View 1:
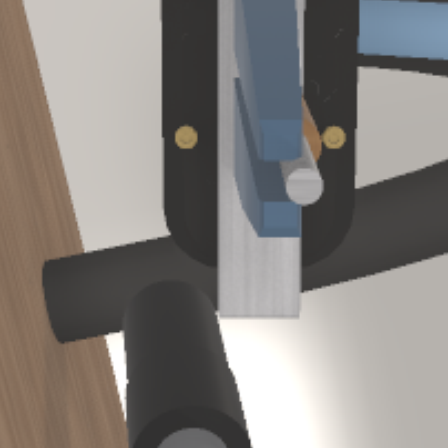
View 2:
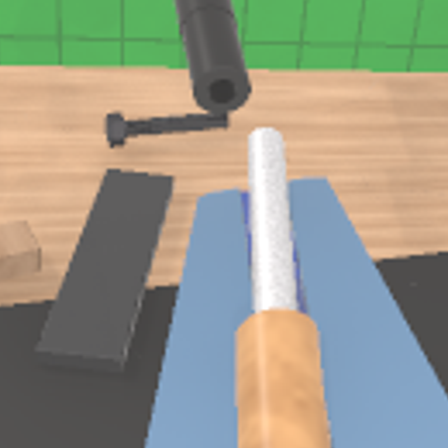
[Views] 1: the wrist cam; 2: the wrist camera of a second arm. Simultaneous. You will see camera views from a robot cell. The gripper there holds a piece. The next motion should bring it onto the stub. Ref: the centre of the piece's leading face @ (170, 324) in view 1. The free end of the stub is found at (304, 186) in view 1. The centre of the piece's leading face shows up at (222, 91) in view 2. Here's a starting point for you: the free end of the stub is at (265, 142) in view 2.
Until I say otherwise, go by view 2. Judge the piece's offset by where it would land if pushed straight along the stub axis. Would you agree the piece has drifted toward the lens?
No
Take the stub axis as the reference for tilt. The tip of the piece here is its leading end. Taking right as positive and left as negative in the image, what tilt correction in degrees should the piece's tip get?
-7°
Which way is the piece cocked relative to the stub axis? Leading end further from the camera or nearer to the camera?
Further
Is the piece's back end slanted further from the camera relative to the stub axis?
No
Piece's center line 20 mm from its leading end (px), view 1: (181, 392)
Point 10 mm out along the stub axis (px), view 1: (308, 199)
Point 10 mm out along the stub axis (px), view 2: (263, 104)
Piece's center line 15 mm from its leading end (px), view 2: (212, 47)
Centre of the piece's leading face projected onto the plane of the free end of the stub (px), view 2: (222, 241)
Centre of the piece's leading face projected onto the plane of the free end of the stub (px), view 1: (178, 247)
